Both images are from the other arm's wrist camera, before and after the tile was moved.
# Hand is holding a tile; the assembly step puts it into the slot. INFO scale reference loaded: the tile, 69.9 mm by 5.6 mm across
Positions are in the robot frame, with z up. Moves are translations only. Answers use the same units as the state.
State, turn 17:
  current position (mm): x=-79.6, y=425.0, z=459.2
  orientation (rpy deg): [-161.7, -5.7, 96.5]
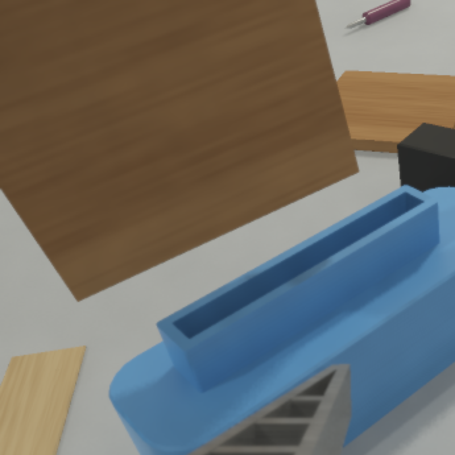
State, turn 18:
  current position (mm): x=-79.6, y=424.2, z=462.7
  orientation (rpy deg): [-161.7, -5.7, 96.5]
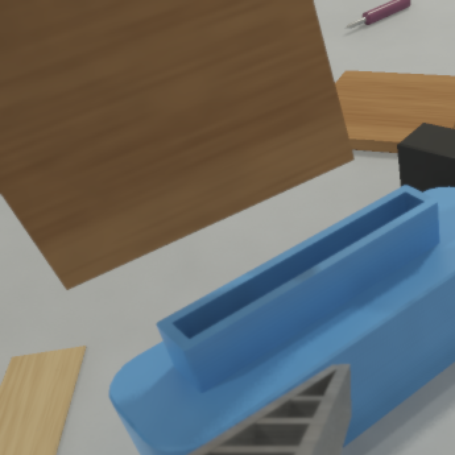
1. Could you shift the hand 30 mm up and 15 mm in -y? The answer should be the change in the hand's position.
x=0.0, y=-15.0, z=30.0
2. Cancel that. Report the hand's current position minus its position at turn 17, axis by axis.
x=0.0, y=-0.8, z=3.5
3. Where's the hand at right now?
x=-79.6, y=424.2, z=462.7
